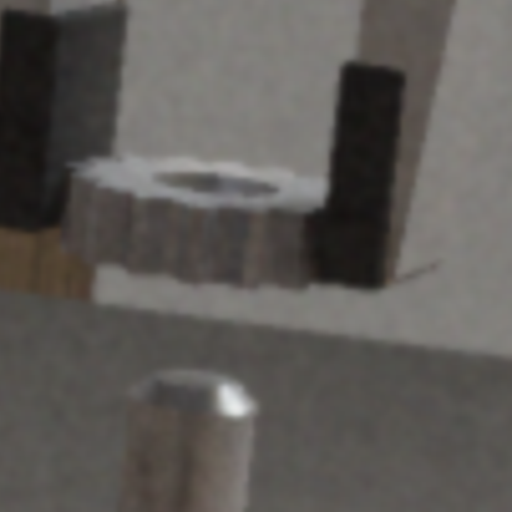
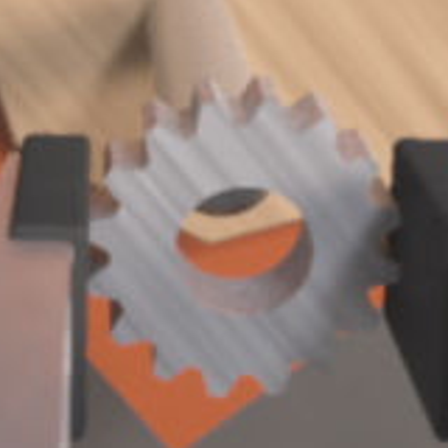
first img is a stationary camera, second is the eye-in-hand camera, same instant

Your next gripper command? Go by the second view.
It's lined up and straight, so push it straight on.
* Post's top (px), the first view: (194, 378)
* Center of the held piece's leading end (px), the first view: (207, 259)
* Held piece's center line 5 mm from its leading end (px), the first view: (212, 208)
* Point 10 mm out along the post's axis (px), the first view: (205, 277)
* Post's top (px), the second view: (224, 170)
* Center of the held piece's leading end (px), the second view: (235, 217)
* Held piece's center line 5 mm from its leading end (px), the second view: (241, 240)
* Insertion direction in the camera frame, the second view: [-0.02, -0.20, 0.98]
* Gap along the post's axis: 12 mm
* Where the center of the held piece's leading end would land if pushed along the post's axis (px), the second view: (224, 170)
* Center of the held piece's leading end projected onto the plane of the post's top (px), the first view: (194, 378)
